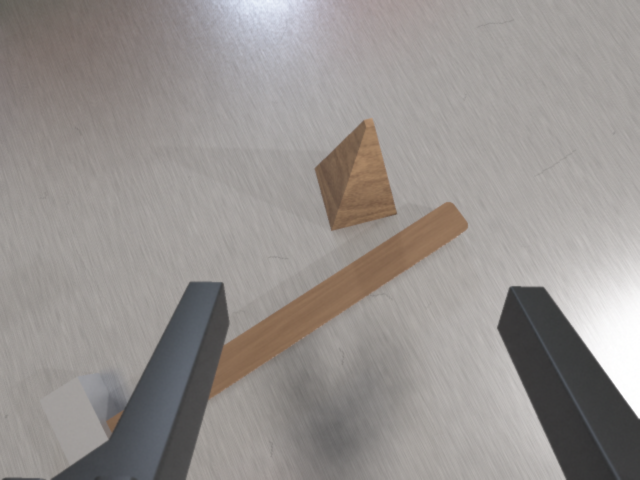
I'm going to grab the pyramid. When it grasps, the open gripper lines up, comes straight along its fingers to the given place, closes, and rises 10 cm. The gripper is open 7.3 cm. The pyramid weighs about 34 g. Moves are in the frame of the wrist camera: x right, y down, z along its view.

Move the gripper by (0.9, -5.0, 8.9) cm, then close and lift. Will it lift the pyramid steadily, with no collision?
No.
